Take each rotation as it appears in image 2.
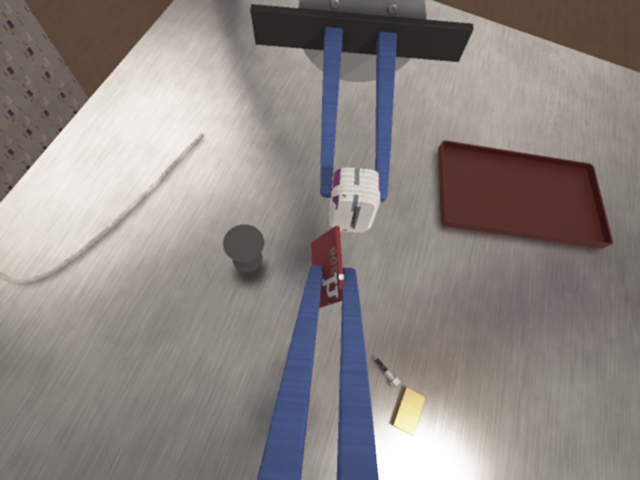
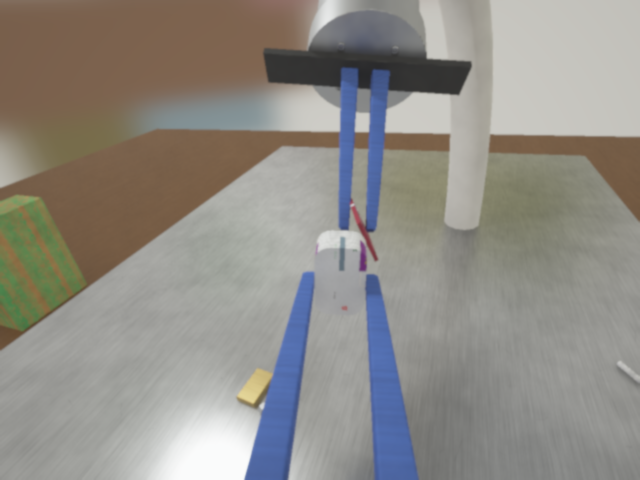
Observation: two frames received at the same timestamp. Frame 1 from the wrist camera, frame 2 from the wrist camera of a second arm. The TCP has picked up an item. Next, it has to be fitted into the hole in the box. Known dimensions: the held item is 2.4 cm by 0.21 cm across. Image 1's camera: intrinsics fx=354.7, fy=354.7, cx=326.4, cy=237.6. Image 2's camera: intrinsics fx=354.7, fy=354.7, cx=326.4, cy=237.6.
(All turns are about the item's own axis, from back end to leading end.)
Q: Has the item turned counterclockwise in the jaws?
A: Yes

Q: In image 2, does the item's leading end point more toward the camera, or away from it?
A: Toward
